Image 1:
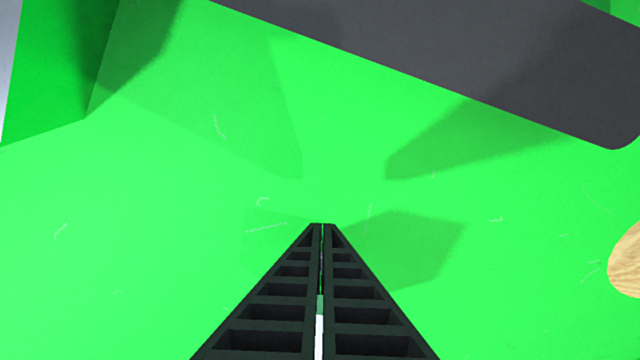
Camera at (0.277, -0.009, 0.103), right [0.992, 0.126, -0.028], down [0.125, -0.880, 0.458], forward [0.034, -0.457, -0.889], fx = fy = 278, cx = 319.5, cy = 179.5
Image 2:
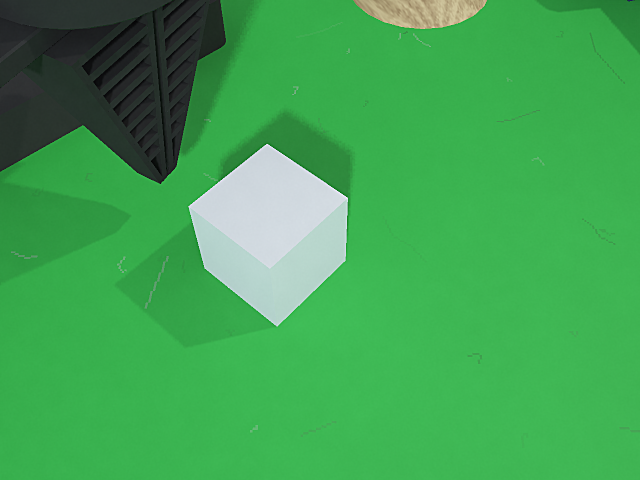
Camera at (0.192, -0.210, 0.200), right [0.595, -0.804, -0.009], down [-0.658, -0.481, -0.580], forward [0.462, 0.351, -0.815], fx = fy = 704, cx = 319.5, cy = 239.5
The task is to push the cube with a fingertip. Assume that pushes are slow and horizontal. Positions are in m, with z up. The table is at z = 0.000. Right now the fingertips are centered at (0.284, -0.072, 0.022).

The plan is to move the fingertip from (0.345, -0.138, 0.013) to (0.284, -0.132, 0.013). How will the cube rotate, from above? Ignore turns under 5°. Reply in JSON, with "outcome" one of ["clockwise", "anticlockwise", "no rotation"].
{"outcome": "clockwise"}
